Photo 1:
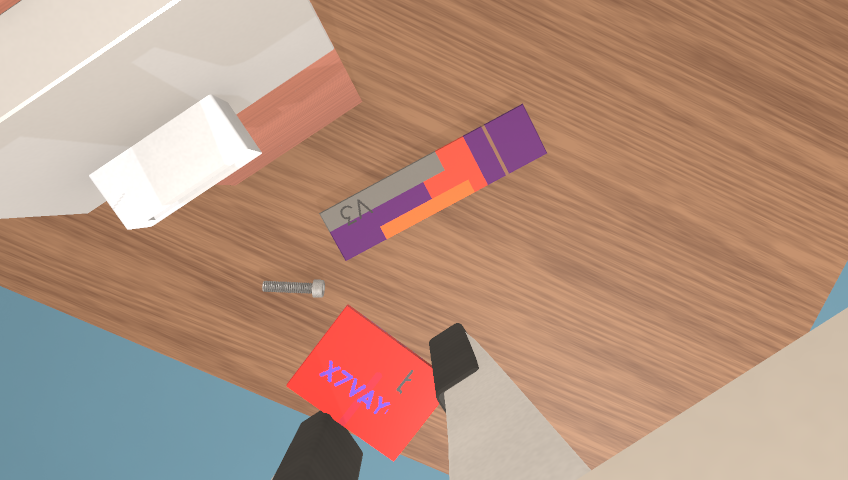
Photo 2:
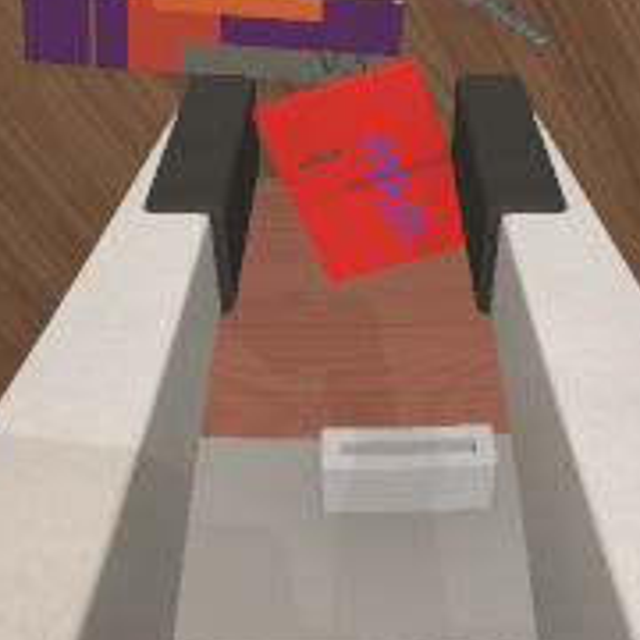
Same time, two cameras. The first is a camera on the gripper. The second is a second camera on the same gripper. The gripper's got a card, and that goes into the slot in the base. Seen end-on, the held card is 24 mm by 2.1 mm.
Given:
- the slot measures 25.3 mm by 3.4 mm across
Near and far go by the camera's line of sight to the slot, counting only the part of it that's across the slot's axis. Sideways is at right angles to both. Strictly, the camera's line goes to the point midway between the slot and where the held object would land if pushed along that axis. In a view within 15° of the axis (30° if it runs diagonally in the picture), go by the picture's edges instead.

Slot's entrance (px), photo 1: (197, 189)
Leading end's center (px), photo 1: (316, 344)
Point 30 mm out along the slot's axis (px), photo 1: (272, 298)
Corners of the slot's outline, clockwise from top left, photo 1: (147, 220), (240, 158), (245, 159), (155, 219)
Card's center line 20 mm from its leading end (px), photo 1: (384, 393)
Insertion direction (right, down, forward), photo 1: [-0.54, -0.83, -0.09]
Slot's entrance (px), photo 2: (408, 447)
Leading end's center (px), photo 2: (404, 259)
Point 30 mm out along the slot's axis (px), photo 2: (414, 330)
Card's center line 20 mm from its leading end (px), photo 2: (361, 155)
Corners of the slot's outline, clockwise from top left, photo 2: (339, 442), (474, 438), (476, 451), (339, 455)
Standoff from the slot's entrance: 44.9 mm
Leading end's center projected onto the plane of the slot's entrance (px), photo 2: (396, 447)
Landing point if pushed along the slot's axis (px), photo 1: (205, 184)
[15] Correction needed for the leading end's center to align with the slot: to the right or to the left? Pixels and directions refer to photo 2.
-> Right
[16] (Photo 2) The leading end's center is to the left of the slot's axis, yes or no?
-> Yes
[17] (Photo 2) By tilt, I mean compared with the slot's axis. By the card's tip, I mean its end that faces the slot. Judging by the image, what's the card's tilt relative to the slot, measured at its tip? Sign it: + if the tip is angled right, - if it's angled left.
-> 19.6°
